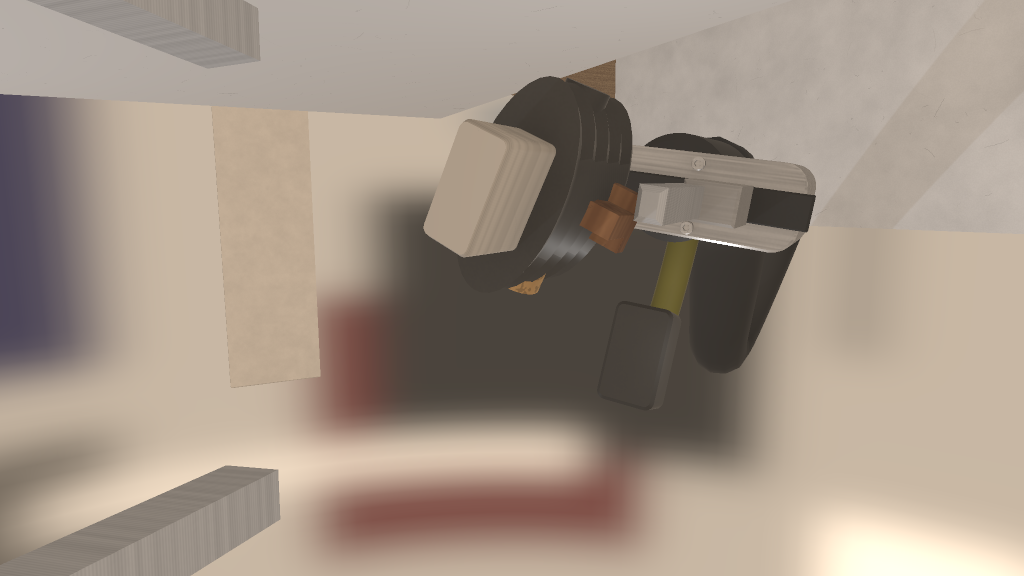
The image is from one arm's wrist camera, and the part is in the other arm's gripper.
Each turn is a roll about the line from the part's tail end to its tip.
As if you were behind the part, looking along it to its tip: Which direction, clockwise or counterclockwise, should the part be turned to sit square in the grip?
clockwise
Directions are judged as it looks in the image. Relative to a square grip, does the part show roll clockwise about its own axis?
yes
